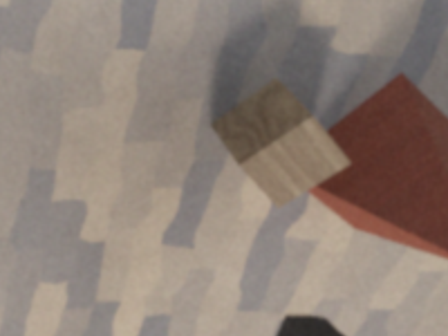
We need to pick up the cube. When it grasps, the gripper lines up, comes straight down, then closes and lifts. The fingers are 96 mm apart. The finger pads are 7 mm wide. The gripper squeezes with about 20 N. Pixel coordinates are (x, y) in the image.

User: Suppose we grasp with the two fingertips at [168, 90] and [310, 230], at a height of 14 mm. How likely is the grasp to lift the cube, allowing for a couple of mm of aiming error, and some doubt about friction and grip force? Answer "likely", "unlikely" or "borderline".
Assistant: likely
